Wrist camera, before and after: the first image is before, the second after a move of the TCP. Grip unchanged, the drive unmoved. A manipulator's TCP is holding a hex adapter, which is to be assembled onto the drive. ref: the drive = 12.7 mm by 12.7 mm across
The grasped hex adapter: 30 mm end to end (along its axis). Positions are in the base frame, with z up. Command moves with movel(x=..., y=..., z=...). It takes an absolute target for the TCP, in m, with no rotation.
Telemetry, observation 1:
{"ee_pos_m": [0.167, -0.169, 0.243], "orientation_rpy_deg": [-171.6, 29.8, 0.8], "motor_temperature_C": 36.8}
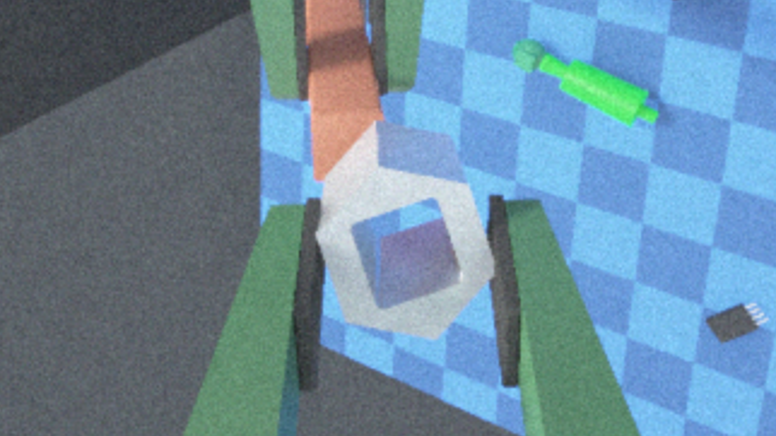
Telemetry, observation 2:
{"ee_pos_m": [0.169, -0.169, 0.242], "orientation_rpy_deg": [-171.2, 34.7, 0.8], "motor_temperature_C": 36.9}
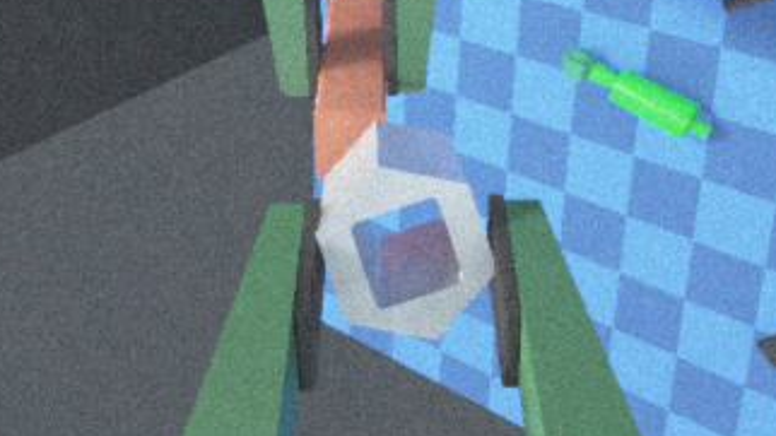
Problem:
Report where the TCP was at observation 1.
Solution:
[0.167, -0.169, 0.243]
